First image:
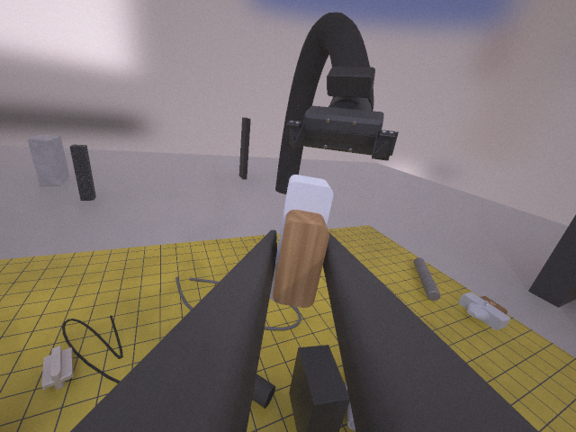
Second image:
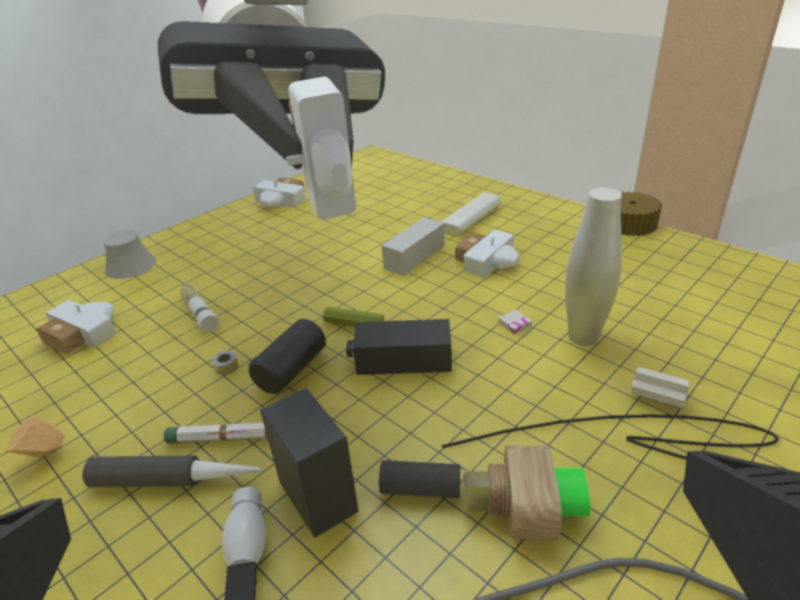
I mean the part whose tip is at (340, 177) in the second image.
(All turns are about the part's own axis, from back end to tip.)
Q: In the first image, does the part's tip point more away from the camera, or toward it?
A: Away
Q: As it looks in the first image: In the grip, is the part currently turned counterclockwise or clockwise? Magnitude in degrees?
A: 11° clockwise
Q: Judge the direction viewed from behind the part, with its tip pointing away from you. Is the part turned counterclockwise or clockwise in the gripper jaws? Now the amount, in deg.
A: 11° clockwise
